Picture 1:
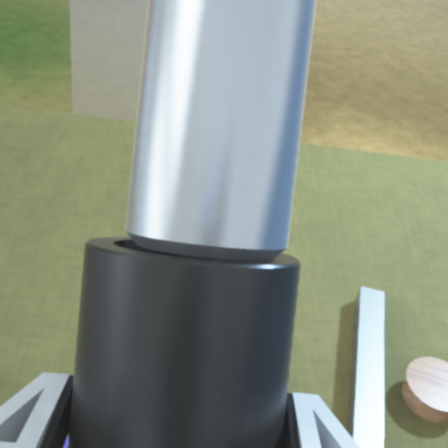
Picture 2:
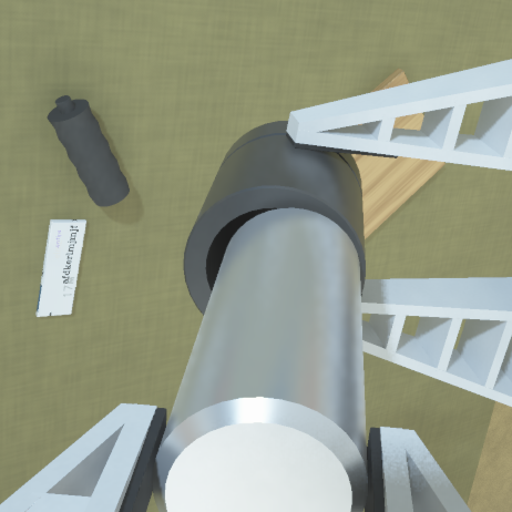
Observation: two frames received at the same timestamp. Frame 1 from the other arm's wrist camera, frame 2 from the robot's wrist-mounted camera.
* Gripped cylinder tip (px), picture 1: (205, 250)
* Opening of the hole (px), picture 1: (194, 249)
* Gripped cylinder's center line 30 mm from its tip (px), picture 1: (225, 65)
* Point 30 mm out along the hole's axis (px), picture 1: (211, 69)
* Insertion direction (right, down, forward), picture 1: [-0.10, 0.99, 0.05]
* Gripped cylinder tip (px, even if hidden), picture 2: (292, 266)
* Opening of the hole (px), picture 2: (274, 271)
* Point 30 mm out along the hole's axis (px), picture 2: (259, 355)
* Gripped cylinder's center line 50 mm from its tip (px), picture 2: (269, 426)
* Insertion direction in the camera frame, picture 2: [-0.02, -0.39, 0.92]
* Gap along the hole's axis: 0.03 cm
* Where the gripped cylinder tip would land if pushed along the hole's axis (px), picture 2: (292, 266)
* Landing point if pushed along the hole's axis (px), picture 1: (205, 252)

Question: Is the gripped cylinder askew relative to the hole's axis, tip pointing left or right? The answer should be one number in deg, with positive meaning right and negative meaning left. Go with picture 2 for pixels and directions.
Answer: 0

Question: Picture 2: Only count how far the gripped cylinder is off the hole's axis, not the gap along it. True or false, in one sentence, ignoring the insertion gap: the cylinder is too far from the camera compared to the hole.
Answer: False, it is not too far from the camera.

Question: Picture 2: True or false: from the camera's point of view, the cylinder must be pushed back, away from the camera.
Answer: True

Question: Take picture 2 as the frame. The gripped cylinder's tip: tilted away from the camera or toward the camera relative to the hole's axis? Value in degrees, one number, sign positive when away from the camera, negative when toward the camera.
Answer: 1

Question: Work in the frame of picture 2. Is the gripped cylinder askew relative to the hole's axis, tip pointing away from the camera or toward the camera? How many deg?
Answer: Away, 1°

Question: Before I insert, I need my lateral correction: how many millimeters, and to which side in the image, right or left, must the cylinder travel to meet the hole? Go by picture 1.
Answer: 1.8 mm, left
